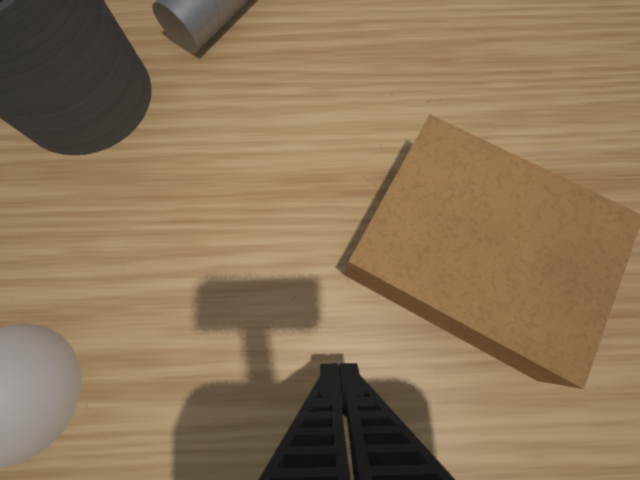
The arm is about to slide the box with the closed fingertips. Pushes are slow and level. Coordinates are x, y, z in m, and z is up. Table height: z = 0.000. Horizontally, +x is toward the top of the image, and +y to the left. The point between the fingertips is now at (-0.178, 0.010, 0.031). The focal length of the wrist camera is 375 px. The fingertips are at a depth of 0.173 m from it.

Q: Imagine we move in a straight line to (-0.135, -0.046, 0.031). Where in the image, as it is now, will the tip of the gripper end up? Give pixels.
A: (451, 277)

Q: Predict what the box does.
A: It slides along with almost no turn.
